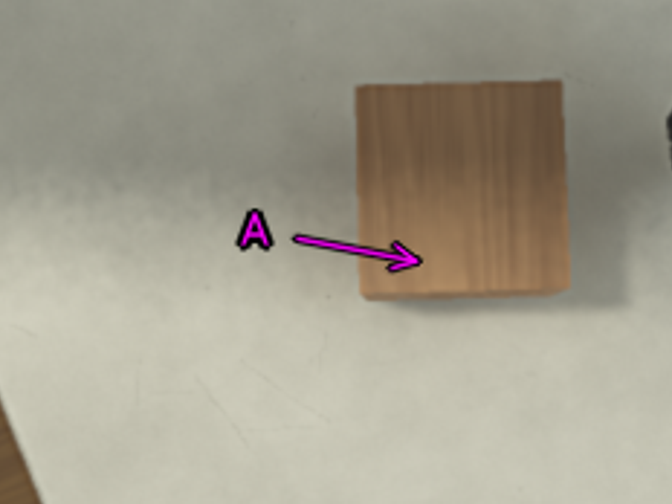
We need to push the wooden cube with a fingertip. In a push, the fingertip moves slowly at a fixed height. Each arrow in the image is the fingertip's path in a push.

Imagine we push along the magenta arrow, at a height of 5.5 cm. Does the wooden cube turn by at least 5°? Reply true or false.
true
